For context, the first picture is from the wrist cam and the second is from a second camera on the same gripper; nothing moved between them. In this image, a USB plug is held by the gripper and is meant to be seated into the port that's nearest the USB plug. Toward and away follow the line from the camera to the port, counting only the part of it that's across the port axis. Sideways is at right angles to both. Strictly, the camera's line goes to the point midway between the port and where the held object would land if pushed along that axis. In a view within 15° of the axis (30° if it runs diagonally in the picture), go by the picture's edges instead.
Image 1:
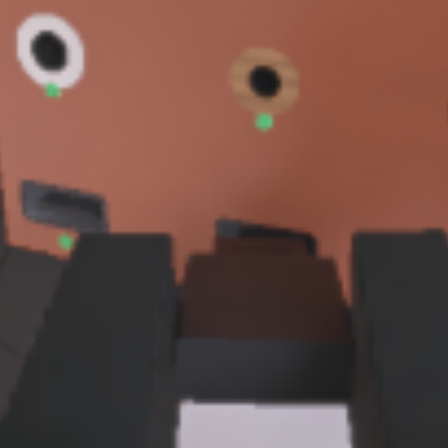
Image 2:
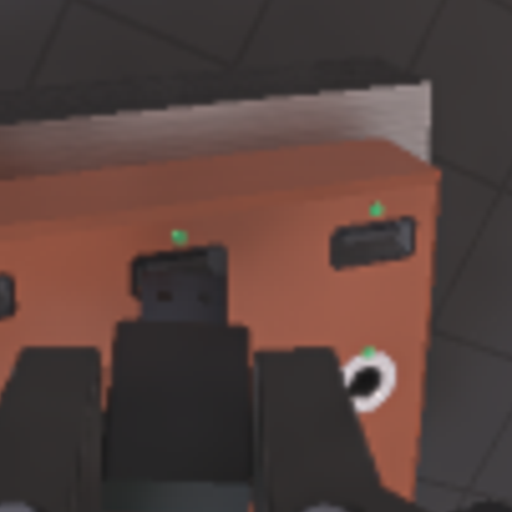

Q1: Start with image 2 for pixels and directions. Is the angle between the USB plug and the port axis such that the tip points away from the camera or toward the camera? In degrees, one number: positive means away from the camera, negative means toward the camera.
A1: 0

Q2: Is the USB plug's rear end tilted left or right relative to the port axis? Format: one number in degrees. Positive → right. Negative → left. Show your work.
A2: Tip at (184, 283)
30 mm back along its center line: (178, 438)
If it were straight, that would be at (267, 380)
The difference has a component of 106.5 px left
At about 8.28 px/mm, that's 106.5 / 8.28 = 12.9 mm
Its rear end leans asin(12.9 / 30) = 25° that way, so its tip points right
Answer: -25

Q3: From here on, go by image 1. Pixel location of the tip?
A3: (259, 253)

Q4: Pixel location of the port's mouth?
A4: (265, 248)

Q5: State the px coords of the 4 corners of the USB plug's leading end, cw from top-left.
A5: (213, 235), (305, 238), (304, 270), (213, 267)

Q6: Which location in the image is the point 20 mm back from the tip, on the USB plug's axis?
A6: (261, 303)

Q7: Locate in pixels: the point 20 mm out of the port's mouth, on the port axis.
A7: (208, 329)

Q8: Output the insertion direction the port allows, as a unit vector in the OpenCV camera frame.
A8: [0.34, -0.26, 0.90]

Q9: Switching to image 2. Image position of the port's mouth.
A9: (179, 271)

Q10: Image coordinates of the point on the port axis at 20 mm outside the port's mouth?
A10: (230, 330)

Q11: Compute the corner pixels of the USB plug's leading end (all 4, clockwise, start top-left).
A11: (142, 269), (228, 273), (226, 297), (141, 294)

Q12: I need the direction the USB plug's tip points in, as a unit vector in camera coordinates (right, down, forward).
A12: [0.01, -0.54, 0.84]

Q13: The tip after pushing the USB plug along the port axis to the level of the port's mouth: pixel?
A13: (178, 276)

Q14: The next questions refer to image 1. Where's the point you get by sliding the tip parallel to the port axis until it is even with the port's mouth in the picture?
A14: (266, 243)
